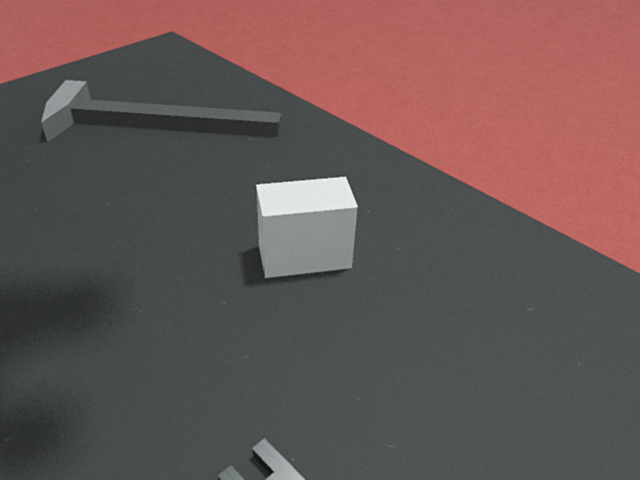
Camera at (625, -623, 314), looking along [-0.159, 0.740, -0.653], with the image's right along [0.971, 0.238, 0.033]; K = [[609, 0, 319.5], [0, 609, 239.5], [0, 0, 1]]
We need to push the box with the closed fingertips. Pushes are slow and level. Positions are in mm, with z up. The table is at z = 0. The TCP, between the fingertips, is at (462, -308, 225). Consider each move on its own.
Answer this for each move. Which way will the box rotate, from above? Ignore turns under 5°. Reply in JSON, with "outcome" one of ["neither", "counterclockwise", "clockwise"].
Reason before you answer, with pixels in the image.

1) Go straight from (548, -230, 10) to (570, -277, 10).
Center of mass: (305, 227)
Path: (330, 201) to (344, 243)
Looking along the push, its line passes 30 mm left of the center of mass.
Pushing on the left turns it clockwise.
Answer: {"outcome": "clockwise"}

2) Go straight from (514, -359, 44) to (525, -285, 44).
Center of mass: (305, 227)
Path: (234, 267) to (284, 203)
Looking along the push, its line passes 18 mm left of the center of mass.
Pushing on the left turns it clockwise.
Answer: {"outcome": "clockwise"}

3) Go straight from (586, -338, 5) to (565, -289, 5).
Center of mass: (305, 227)
Path: (348, 308) to (334, 257)
Looking along the push, its line passes 22 mm right of the center of mass.
Pushing on the right turns it counterclockwise.
Answer: {"outcome": "counterclockwise"}

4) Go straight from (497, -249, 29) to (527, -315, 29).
Center of mass: (305, 227)
Path: (263, 185) to (275, 246)
Looking along the push, its line passes 24 mm right of the center of mass.
Pushing on the right turns it counterclockwise.
Answer: {"outcome": "counterclockwise"}

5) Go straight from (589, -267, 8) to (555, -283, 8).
Center of mass: (305, 227)
Path: (371, 241) to (324, 246)
The line of the push goes through the center of mass.
That leaves almost no lever to turn it.
Answer: {"outcome": "neither"}

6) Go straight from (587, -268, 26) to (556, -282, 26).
Center of mass: (305, 227)
Path: (370, 223) to (326, 227)
Looking along the push, its line passes 1 mm right of the center of mass.
That leaves almost no lever to turn it.
Answer: {"outcome": "neither"}

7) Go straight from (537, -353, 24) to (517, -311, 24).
Center of mass: (305, 227)
Path: (273, 290) to (264, 244)
Looking along the push, its line passes 31 mm left of the center of mass.
Pushing on the left turns it clockwise.
Answer: {"outcome": "clockwise"}

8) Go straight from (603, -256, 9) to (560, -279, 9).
Center of mass: (305, 227)
Path: (391, 234) to (330, 243)
Looking along the push, its line passes 1 mm right of the center of mass.
That leaves almost no lever to turn it.
Answer: {"outcome": "neither"}
